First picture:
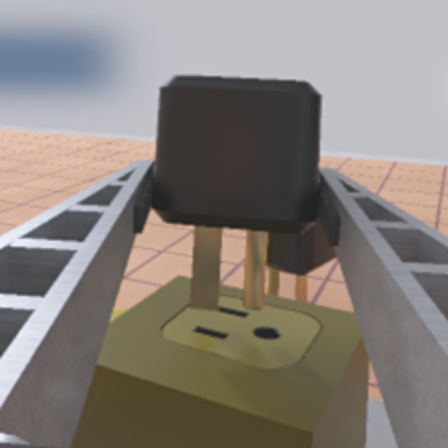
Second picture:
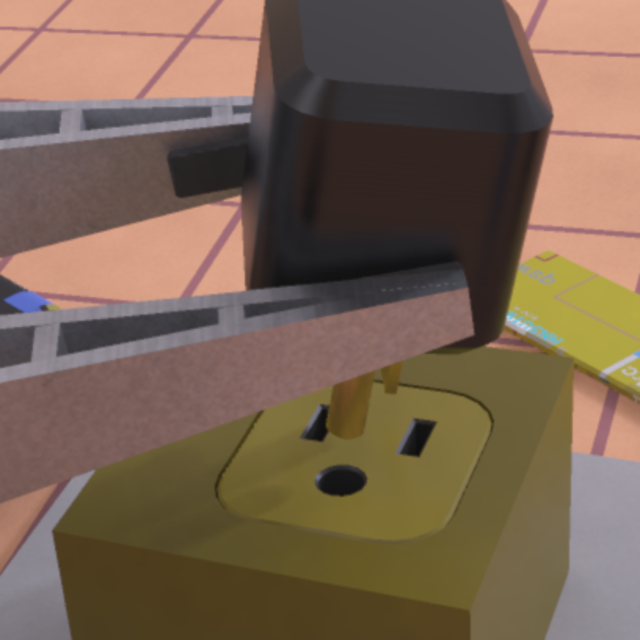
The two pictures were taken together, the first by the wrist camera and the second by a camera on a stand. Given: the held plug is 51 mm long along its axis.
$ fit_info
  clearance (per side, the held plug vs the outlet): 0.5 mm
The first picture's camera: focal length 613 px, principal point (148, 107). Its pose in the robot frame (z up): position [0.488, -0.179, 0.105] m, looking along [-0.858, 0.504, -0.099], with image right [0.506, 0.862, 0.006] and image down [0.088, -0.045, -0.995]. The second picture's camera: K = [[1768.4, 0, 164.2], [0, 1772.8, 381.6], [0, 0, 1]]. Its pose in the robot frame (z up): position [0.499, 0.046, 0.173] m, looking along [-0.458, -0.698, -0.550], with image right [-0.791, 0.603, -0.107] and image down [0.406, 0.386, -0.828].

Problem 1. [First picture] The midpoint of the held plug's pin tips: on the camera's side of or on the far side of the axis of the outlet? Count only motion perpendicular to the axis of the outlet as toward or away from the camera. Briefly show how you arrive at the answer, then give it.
The first picture: tip at (227, 305), outlet at (242, 327)
The second picture: tip at (341, 401), outlet at (355, 453)
Let g be the gap along the axis, d the offset away from the first picture's camera, and s the offset to the right in the first picture
s ≈ -3.6 mm
In the first picture it looks 4.4 mm out along the axis: 0.91 g + 0.42 d + 0.01 s = 4.4
In the second picture it looks -1.4 mm across the axis (right is positive): 1.0 d + 0.03 s = -1.4
Solving: g = 5.5 mm, d = -1.3 mm
Answer: camera's side

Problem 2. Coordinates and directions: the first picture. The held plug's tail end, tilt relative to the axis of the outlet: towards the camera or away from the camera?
away

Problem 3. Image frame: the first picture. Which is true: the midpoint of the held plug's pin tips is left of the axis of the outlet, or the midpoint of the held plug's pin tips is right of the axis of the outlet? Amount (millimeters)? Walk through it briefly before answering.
Tip at (227, 305), outlet at (242, 327)
Gap along the axis ≈ 5.5 mm
Pushed straight in, it lands at (226, 328)
Its miss has a component of 15.7 px left
Scale that way ≈ 4.4 px/mm
Offset = 15.7 / 4.4 = 3.6 mm
Answer: 3.6 mm left

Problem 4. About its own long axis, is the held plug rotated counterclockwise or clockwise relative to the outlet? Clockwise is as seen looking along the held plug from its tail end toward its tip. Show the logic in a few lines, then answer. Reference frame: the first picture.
Across its tip, its midline runs from (191, 301) to (263, 308)
Matched to the outlet, that would run from (194, 299) to (261, 311)
So it's rolled about 23° counterclockwise
Answer: counterclockwise
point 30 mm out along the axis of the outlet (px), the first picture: (245, 199)
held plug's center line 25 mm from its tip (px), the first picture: (233, 195)
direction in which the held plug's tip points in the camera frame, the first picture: [-0.07, 0.99, -0.08]
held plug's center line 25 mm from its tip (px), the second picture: (371, 230)
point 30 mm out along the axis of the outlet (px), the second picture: (343, 244)
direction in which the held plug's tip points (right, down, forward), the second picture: [-0.08, 0.81, 0.58]
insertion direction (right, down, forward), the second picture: [0.11, 0.83, 0.55]
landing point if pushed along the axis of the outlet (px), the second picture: (343, 437)

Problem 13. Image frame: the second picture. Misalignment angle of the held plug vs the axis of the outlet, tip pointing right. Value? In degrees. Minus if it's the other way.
-11

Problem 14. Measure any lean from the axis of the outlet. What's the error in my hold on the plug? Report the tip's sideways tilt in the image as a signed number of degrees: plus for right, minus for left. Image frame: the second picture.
-11°
